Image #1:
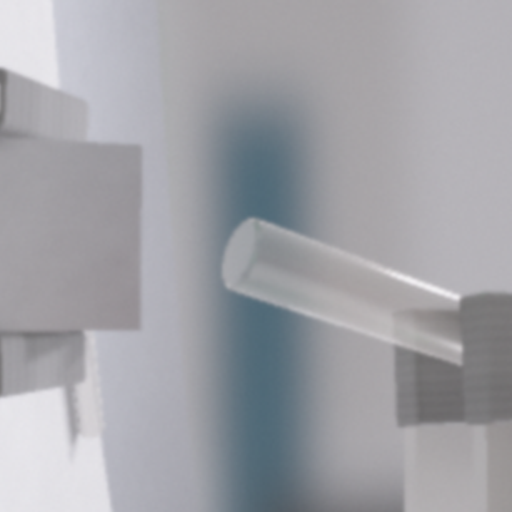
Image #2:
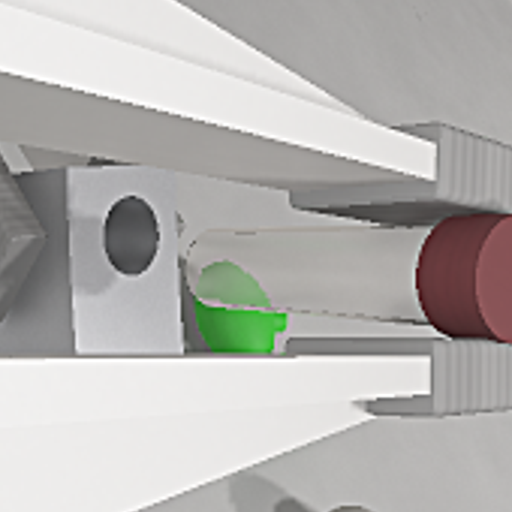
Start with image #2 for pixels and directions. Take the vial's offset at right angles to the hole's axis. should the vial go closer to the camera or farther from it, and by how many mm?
farther from the camera, 2.6 mm
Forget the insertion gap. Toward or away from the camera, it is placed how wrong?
Too much toward the camera
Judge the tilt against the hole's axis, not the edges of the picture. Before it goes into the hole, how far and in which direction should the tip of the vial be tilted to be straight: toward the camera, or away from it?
17° toward the camera
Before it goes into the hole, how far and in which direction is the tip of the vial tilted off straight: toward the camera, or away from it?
17° away from the camera
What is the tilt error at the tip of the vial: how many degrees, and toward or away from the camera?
17° away from the camera
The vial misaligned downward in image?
Yes
